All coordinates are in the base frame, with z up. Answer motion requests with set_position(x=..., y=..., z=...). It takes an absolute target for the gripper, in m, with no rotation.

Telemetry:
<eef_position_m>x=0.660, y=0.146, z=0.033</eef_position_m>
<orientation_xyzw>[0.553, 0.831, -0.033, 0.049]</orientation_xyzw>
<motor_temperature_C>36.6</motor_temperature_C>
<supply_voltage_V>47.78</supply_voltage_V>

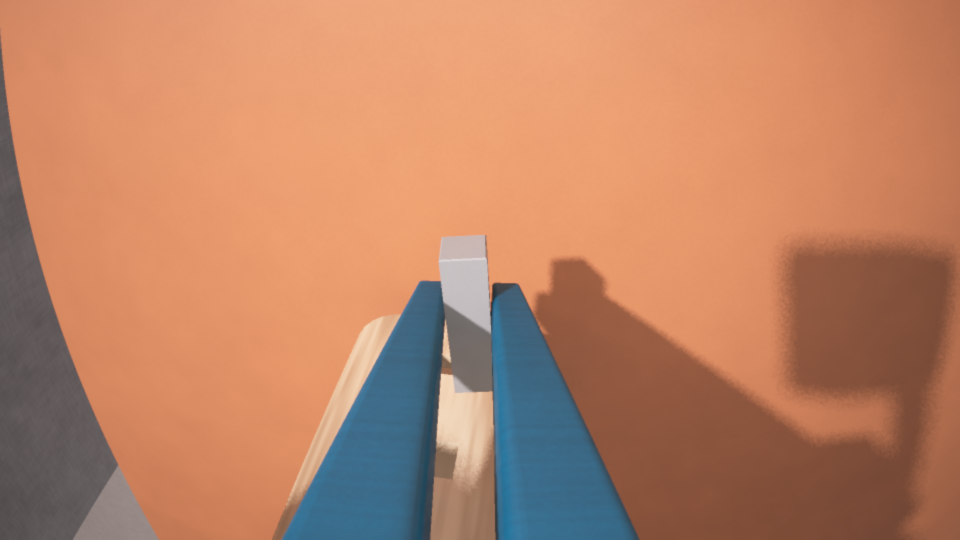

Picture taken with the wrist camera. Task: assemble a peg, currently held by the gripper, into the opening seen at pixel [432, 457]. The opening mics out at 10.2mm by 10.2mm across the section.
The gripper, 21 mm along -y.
set_position(x=0.660, y=0.125, z=0.033)
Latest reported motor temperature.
36.6 C
